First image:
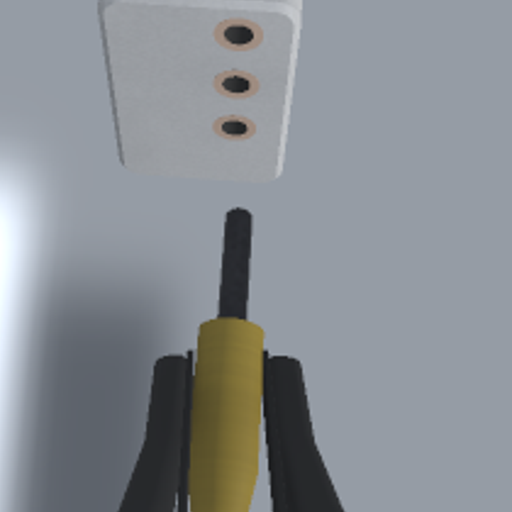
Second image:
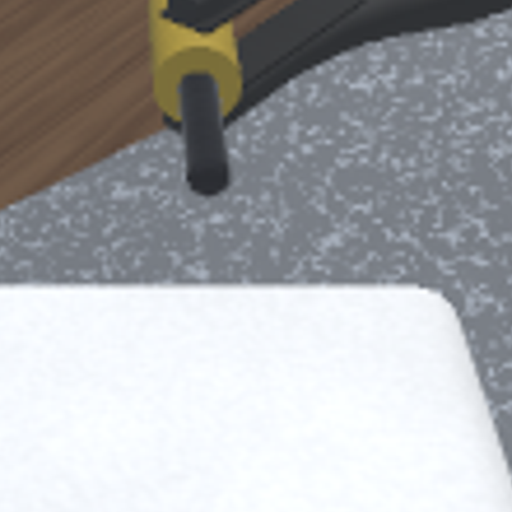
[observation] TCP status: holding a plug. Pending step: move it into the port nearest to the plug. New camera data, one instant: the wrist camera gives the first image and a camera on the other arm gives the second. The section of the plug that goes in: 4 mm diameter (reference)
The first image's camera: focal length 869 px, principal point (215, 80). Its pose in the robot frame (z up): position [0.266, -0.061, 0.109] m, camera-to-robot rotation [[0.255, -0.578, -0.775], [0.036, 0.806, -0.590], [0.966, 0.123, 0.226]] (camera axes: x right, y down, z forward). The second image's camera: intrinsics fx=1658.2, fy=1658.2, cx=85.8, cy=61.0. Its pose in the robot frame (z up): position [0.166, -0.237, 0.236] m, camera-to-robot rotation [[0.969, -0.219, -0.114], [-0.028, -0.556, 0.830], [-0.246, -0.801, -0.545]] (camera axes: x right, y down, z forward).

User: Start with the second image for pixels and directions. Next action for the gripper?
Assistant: Move the plug 3 mm left and 2 mm away from the camera. Then push it straight in.
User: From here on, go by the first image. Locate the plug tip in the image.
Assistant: (239, 212)
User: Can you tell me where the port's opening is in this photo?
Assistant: (236, 84)
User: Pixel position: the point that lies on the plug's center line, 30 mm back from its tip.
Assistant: (225, 423)
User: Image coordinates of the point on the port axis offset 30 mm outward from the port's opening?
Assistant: (223, 247)
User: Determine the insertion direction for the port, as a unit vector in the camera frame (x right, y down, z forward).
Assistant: [0.08, -0.79, 0.61]
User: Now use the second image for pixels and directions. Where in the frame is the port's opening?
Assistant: (193, 380)
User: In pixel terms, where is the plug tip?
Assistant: (209, 181)
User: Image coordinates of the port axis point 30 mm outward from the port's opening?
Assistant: (174, 174)
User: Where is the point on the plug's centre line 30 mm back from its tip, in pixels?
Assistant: (190, 32)
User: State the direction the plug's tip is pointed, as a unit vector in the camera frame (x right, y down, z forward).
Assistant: [0.00, 0.46, -0.89]
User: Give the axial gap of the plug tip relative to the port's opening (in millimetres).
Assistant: 26 mm
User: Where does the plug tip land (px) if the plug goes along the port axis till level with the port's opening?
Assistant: (231, 359)
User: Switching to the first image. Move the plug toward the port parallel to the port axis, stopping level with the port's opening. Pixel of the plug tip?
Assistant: (248, 74)
